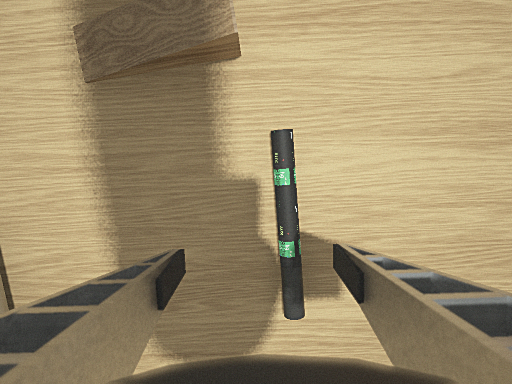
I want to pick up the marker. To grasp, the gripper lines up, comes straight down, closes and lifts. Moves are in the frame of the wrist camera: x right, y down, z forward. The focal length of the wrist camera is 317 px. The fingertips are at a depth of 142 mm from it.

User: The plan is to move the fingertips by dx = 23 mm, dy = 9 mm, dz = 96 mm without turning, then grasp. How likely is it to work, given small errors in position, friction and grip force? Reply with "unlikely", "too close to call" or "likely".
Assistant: likely
